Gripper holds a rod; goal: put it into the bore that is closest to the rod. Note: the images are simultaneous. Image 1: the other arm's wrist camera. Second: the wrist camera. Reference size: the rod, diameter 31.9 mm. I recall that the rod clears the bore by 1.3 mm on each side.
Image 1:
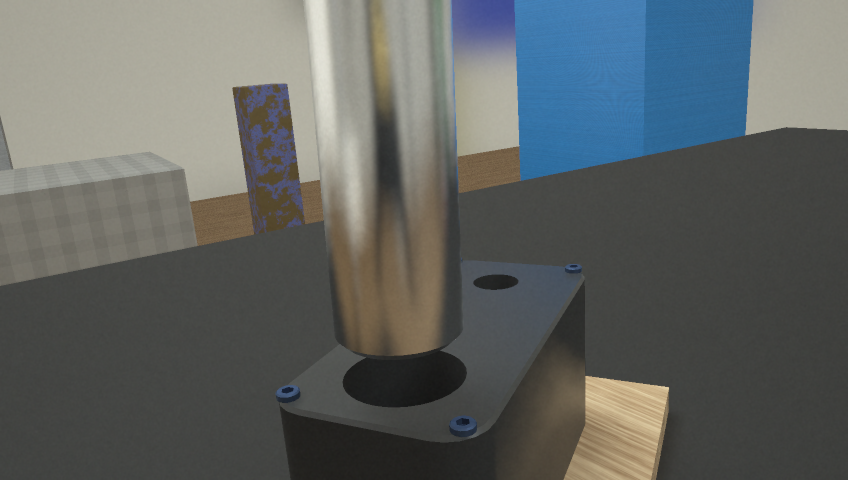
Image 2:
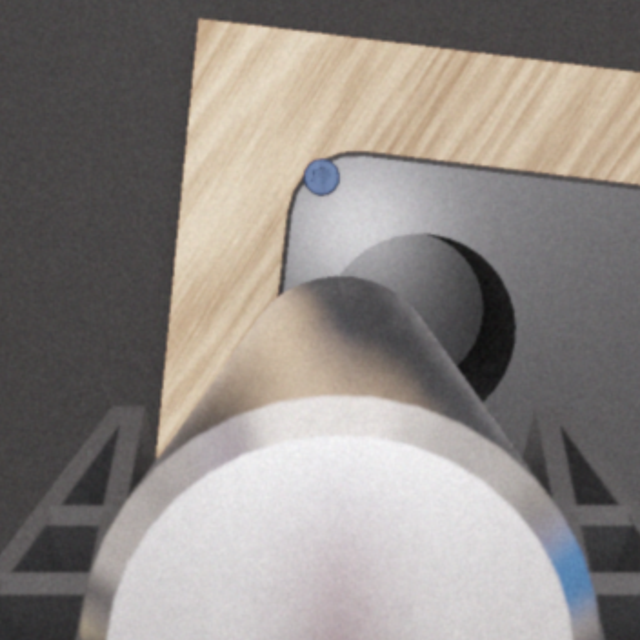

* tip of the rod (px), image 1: (399, 335)
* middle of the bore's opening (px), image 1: (404, 374)
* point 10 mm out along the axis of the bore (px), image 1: (401, 341)
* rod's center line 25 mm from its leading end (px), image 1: (393, 238)
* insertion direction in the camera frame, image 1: [0.07, 0.96, 0.27]
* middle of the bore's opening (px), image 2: (418, 331)
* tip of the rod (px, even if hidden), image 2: (340, 373)
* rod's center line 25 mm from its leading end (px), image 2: (340, 399)
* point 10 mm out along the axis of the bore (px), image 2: (421, 337)
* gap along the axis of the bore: 18 mm
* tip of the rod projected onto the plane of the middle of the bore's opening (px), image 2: (341, 360)
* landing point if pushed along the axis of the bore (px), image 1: (405, 401)
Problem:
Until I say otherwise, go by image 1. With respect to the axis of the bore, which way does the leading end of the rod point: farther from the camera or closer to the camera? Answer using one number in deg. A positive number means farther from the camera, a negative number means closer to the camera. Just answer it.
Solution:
0
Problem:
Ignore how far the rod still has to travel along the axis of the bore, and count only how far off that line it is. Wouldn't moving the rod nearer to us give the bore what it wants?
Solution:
No
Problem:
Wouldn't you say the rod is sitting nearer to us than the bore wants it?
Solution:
Yes
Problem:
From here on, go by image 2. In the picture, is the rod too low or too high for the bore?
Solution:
It's too low in the picture.
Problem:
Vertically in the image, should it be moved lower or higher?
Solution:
Higher
